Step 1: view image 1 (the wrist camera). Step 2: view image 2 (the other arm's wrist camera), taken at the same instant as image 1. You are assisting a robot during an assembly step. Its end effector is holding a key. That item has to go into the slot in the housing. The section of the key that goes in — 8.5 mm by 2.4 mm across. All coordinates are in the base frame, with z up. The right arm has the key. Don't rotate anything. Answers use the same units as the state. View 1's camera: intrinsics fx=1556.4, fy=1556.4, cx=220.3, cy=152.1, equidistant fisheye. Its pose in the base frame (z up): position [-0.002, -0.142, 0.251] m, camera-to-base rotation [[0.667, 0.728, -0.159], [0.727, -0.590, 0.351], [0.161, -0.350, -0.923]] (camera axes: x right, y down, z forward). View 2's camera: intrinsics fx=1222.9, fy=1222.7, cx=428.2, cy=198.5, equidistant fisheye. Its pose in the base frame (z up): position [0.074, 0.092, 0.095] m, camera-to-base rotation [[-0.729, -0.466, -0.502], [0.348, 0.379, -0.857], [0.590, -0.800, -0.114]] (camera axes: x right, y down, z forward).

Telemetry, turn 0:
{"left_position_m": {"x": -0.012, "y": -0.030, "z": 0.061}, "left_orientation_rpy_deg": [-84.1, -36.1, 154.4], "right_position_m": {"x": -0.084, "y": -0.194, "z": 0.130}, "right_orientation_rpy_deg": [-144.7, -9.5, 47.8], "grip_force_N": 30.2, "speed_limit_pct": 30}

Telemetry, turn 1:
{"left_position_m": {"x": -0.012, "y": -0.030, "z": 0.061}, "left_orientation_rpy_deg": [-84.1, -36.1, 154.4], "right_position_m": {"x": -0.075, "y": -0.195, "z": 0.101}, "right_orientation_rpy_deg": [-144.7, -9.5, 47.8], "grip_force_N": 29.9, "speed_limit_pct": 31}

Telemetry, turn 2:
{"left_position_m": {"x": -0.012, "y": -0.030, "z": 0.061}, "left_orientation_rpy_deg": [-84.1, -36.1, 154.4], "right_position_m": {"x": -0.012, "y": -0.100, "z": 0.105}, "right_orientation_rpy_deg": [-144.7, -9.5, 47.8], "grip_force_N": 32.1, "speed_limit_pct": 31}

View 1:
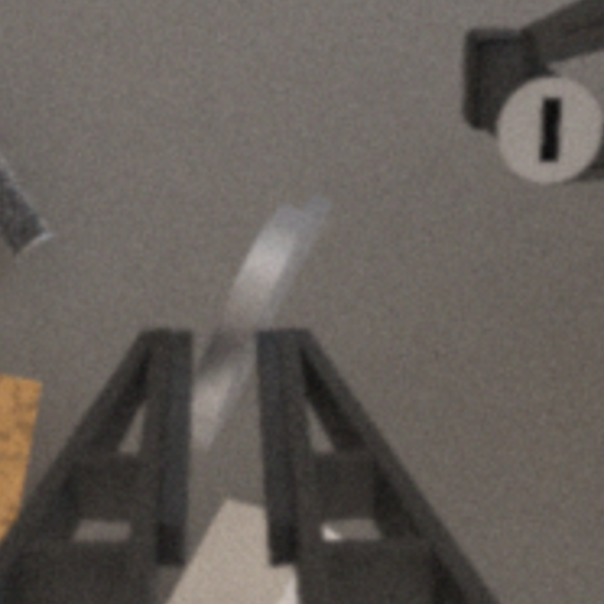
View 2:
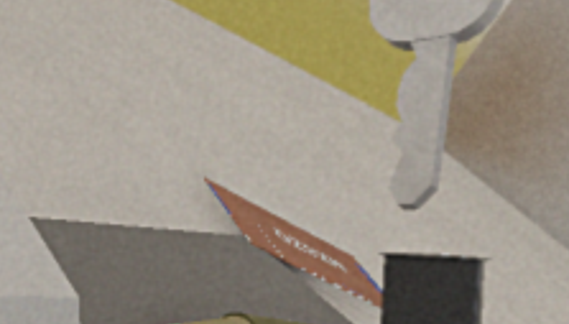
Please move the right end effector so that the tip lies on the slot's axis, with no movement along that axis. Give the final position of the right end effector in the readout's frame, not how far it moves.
{"x": 0.003, "y": -0.071, "z": 0.114}

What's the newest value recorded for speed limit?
31%

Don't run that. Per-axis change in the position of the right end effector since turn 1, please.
{"x": 0.063, "y": 0.095, "z": 0.004}
